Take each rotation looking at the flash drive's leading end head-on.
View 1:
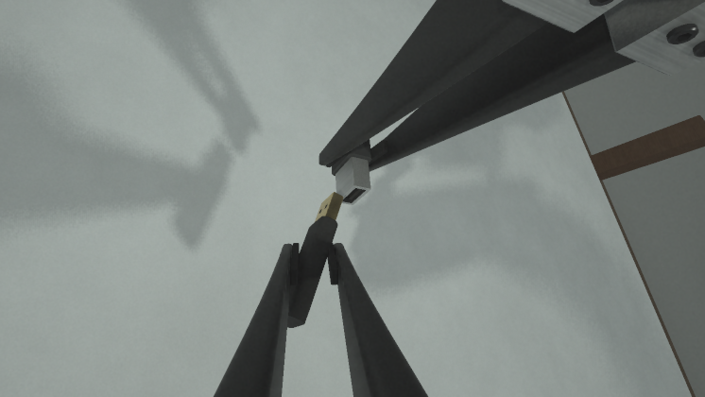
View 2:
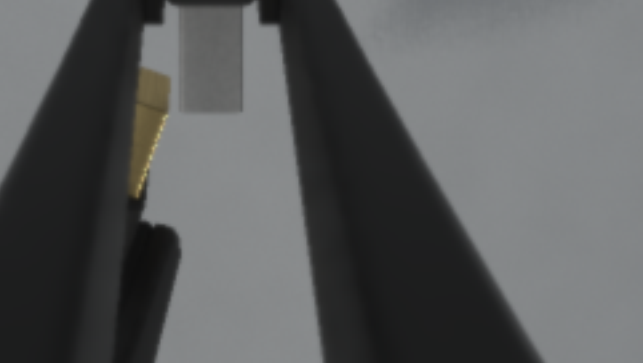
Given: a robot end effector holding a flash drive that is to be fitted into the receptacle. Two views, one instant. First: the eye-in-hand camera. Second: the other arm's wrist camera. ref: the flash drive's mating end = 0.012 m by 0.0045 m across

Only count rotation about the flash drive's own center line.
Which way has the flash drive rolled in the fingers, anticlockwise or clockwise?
anticlockwise
